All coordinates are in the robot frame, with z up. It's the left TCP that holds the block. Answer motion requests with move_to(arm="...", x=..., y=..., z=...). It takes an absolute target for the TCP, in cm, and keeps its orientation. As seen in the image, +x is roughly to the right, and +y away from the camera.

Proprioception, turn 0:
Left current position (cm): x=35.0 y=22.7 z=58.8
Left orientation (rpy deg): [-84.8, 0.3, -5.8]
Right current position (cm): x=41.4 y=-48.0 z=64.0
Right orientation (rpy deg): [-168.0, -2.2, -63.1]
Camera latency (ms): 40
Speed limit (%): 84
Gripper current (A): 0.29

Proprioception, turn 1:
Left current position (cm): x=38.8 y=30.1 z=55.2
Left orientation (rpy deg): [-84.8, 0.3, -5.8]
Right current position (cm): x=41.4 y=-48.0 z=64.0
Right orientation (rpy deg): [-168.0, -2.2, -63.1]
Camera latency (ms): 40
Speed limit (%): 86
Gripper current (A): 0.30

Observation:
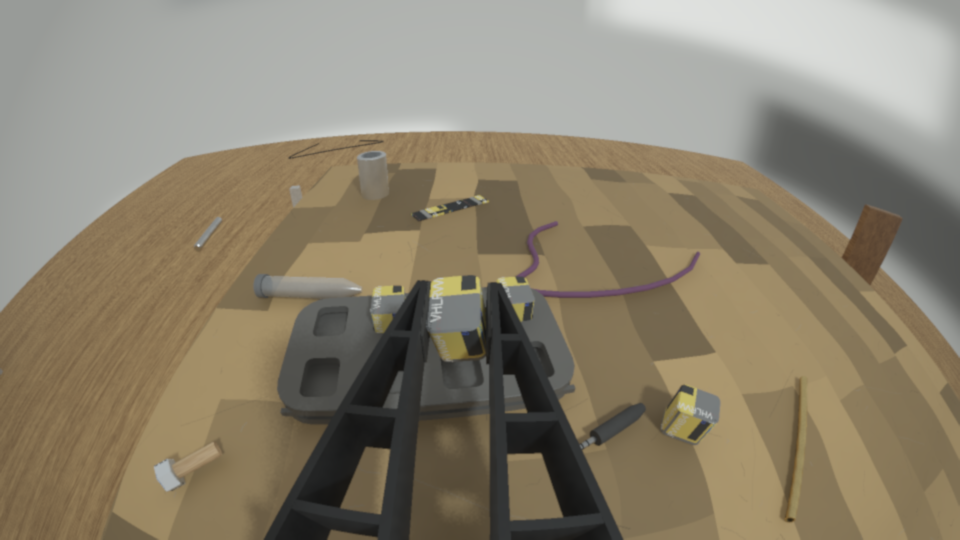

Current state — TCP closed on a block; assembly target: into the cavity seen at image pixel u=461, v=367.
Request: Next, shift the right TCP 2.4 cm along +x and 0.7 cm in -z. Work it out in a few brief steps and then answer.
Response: Now at x=41.4 y=-48.0 z=64.0
Move by x=2.4 y=0.0 z=-0.7
x: 41.4 + 2.4 = 43.8
y: -48.0 + 0.0 = -48.0
z: 64.0 - 0.7 = 63.3
Answer: move_to(arm="right", x=43.8, y=-48.0, z=63.3)
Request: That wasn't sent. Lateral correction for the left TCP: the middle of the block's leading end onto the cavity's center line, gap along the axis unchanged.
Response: move_to(arm="left", x=38.8, y=31.7, z=55.2)
